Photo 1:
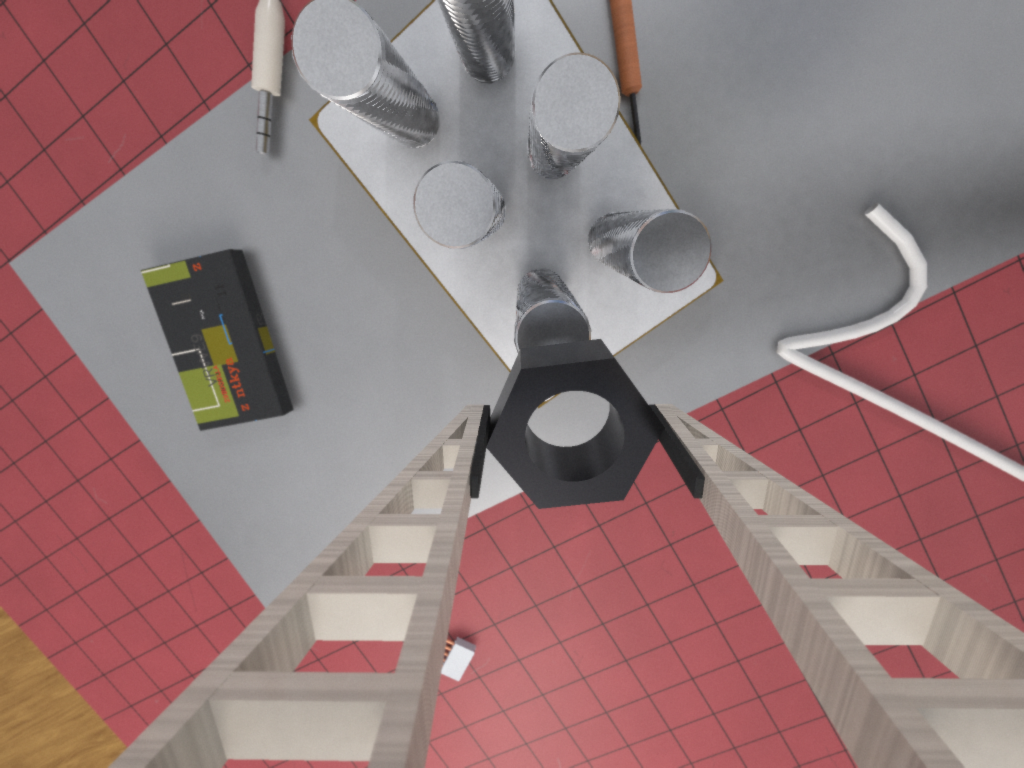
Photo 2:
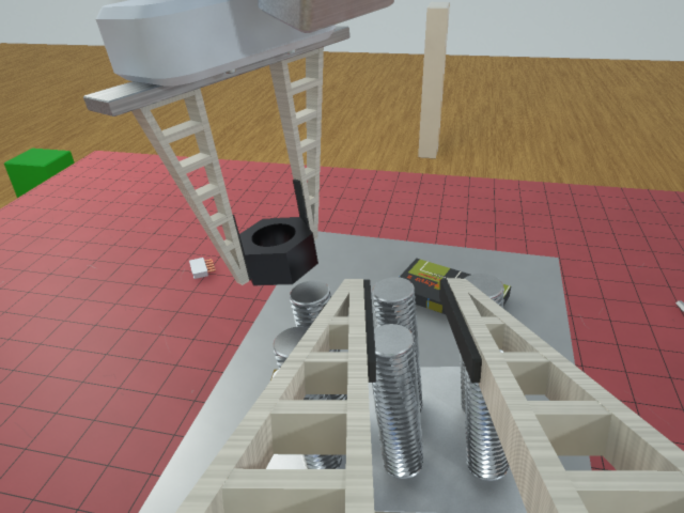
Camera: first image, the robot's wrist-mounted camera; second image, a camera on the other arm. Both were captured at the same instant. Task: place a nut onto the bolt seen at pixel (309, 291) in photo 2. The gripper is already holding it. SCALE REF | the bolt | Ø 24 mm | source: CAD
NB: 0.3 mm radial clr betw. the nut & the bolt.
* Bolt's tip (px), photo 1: (553, 338)
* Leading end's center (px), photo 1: (566, 407)
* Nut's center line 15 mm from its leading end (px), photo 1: (572, 428)
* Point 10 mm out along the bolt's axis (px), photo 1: (555, 346)
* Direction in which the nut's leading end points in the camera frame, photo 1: [0.01, -0.31, 0.95]
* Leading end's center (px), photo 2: (280, 265)
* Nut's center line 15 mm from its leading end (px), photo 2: (275, 243)
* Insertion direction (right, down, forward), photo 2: [0.13, 0.84, 0.52]
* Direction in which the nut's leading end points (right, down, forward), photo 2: [0.13, 0.83, 0.54]
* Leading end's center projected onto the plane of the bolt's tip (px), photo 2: (284, 284)
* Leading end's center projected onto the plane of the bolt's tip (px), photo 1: (562, 392)

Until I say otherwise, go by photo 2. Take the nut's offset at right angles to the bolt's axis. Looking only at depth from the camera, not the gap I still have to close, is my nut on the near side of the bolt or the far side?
It's on the far side.
